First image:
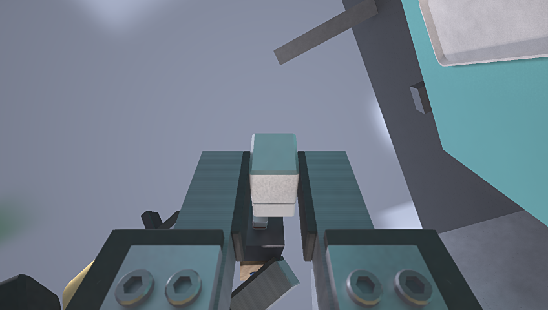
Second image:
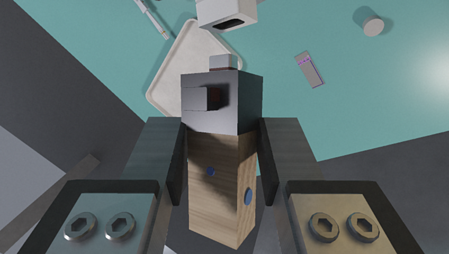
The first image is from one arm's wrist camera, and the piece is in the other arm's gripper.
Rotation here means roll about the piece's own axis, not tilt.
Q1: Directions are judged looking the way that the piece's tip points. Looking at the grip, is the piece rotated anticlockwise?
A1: yes
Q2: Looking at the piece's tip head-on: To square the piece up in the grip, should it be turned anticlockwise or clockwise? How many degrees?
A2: 31.9 degrees anticlockwise
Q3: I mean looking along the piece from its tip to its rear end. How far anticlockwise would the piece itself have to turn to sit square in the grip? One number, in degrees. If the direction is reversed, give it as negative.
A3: 31.9
